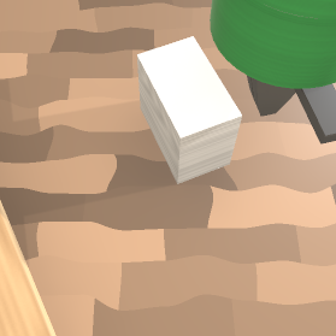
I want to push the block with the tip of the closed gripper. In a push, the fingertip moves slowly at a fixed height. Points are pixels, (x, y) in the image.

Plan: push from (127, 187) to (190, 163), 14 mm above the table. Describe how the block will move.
It slides, and turns counterclockwise by about 30° (seen from above).
